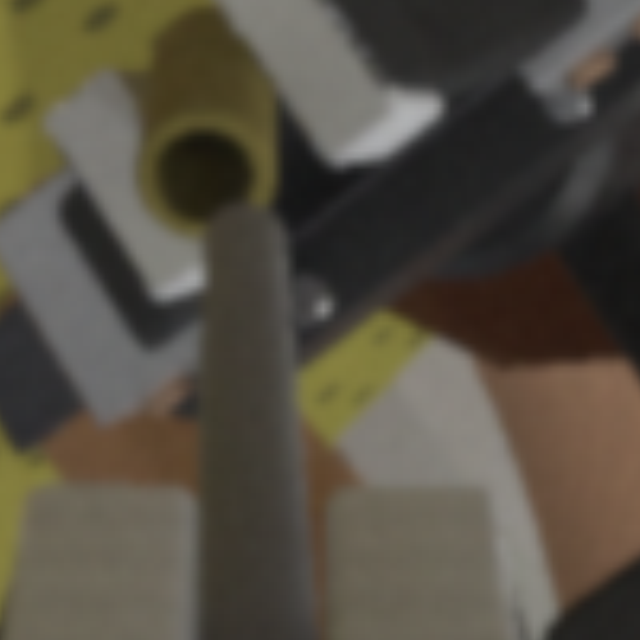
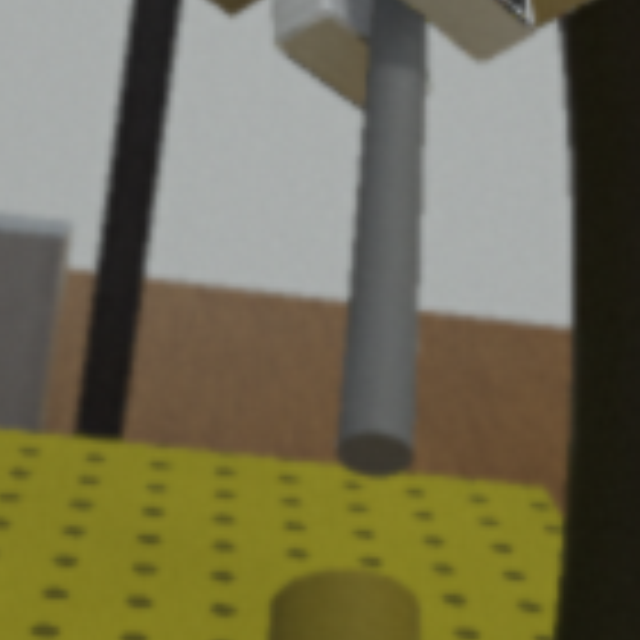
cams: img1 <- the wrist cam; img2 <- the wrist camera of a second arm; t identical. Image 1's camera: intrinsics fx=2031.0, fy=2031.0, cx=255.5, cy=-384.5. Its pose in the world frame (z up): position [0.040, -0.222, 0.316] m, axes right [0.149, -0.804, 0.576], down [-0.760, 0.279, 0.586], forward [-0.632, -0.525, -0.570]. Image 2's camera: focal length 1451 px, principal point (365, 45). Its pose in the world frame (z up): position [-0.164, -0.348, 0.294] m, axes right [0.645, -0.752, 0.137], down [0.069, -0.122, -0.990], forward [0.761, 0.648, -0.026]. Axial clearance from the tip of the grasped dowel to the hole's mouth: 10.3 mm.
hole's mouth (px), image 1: (204, 176)
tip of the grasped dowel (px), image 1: (243, 243)
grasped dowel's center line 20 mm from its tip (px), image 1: (247, 377)
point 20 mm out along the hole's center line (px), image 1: (194, 306)
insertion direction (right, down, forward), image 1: [0.01, -0.14, 0.99]
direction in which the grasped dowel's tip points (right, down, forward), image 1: [-0.02, -0.08, 1.00]
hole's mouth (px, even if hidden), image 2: (344, 603)
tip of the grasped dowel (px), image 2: (374, 455)
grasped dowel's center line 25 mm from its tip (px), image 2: (388, 206)
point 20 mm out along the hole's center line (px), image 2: (346, 363)
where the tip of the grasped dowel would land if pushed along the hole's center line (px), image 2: (375, 587)
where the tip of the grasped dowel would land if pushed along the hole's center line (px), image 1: (245, 180)

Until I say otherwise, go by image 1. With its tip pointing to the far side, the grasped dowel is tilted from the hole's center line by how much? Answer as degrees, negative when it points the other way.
3

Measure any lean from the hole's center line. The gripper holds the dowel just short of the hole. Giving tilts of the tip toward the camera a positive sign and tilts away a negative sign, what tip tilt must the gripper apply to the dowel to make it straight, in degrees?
+3°

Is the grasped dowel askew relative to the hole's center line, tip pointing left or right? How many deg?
1° left

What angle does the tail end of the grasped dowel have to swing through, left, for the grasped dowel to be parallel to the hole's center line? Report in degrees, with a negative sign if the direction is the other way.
1

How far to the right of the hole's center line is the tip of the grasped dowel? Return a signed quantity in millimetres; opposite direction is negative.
3

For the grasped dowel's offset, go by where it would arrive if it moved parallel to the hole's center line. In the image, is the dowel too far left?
No
